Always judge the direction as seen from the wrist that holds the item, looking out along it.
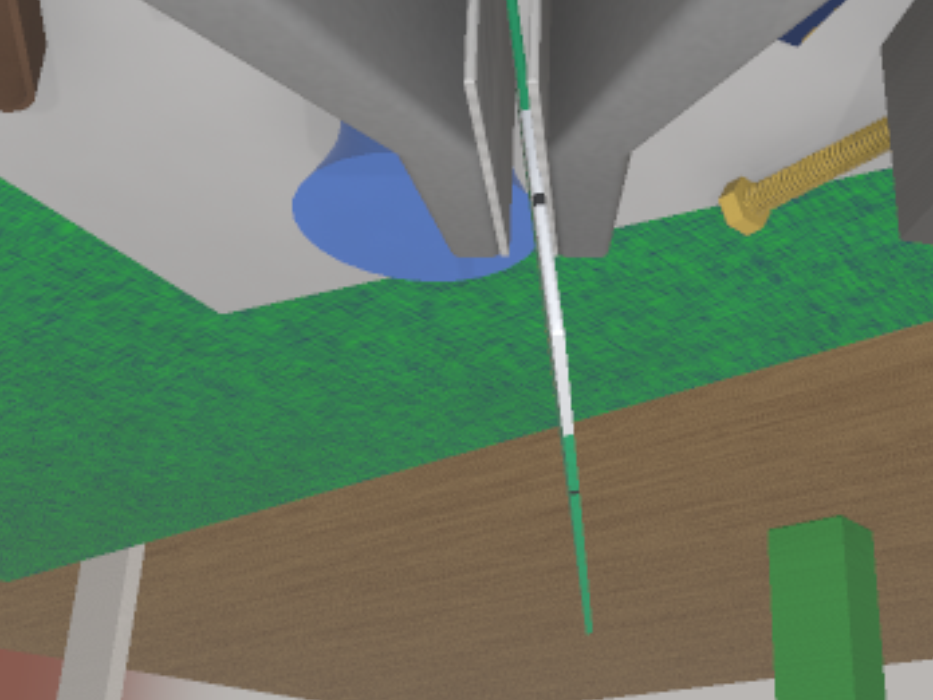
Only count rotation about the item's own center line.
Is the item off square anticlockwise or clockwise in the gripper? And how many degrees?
Anticlockwise, 8 degrees

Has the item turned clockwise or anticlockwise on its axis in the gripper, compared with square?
Anticlockwise
